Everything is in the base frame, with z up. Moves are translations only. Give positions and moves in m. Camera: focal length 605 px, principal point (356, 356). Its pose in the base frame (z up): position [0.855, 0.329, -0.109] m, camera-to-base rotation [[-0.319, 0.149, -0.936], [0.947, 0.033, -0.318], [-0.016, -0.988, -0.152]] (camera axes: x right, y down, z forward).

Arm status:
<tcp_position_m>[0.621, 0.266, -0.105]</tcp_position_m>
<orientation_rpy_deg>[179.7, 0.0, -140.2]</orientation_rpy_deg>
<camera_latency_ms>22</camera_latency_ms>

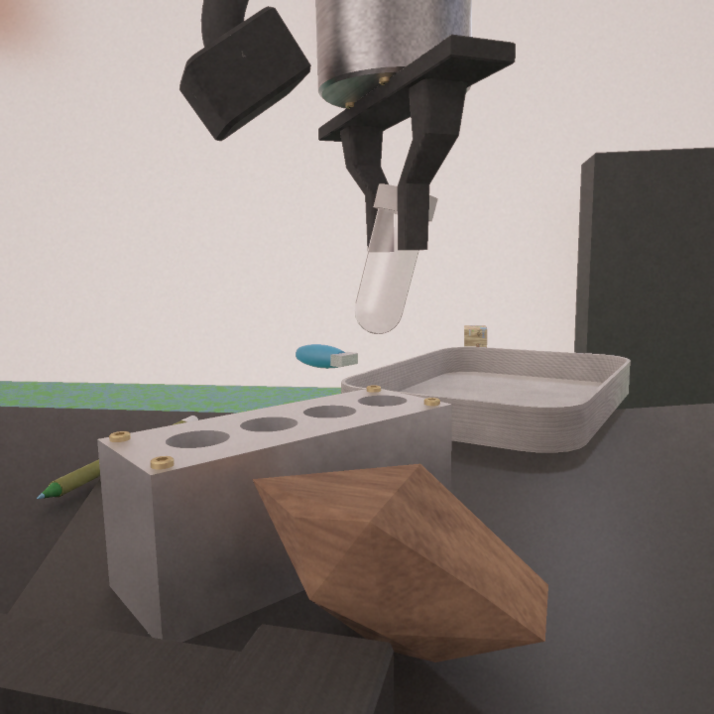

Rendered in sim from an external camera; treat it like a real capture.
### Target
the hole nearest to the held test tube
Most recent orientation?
[179.7, 0.0, -140.2]
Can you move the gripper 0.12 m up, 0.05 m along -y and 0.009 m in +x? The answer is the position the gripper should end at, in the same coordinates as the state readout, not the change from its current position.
[0.630, 0.216, 0.015]
